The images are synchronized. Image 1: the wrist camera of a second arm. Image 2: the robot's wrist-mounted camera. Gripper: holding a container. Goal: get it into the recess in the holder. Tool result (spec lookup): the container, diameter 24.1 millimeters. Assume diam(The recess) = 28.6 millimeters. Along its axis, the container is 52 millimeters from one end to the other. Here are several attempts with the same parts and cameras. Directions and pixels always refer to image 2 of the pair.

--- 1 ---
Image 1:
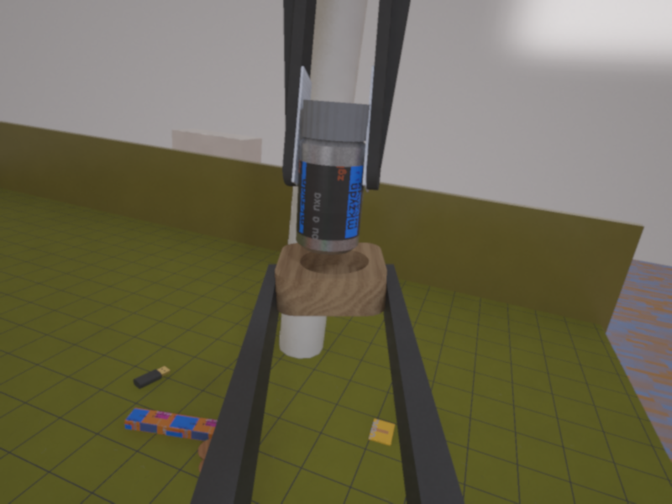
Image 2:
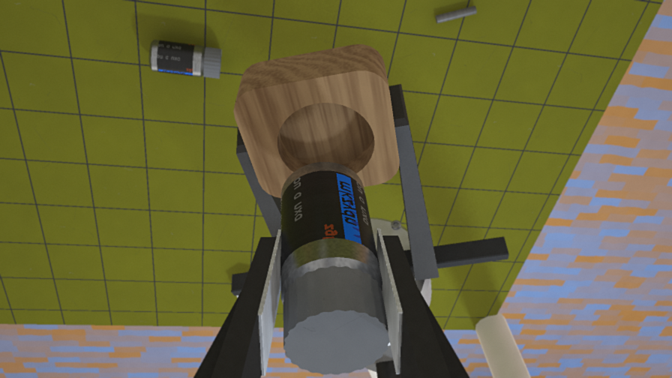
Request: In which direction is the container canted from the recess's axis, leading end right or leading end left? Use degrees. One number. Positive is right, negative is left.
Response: -4
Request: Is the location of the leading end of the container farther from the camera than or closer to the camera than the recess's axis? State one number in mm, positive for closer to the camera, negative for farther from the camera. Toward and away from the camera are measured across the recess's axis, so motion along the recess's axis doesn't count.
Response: -9.6

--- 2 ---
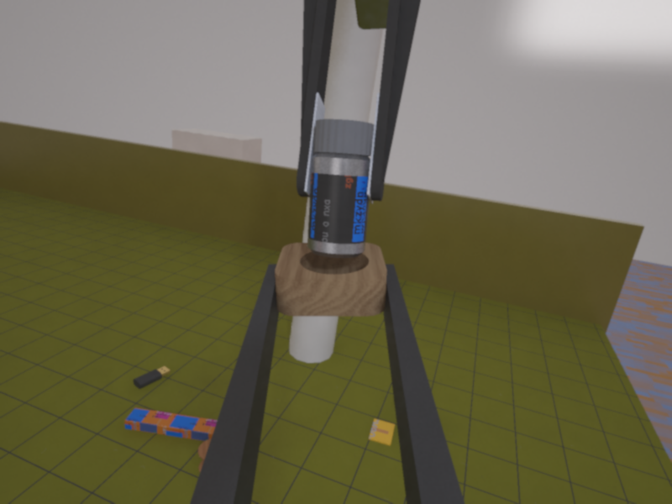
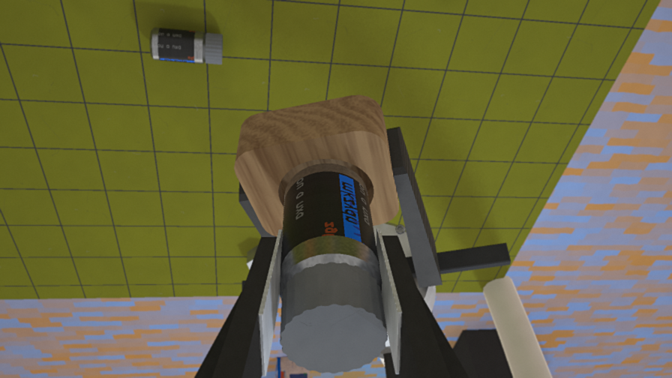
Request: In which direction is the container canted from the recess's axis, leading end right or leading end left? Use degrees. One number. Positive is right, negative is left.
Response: -2
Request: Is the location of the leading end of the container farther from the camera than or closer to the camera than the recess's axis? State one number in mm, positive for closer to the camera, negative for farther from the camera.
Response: +2.6

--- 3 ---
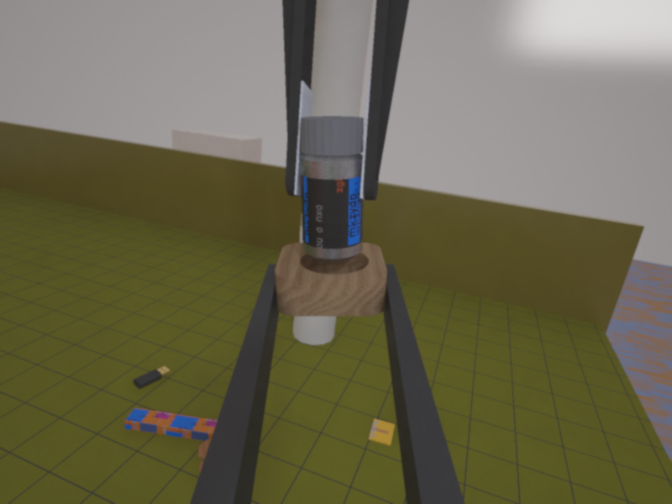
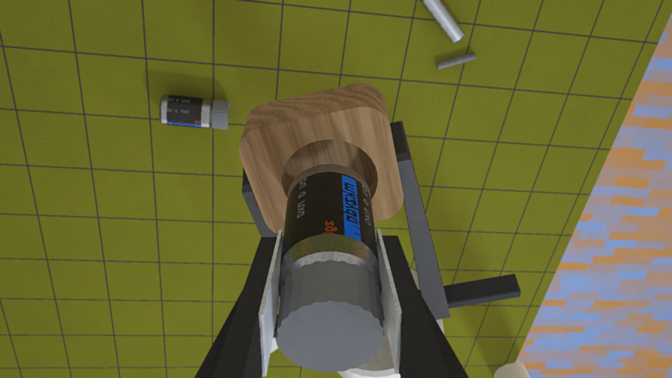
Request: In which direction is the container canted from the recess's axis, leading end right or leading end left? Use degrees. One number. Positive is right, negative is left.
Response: 0
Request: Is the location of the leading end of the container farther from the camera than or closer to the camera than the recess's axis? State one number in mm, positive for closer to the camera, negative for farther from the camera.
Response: -2.0
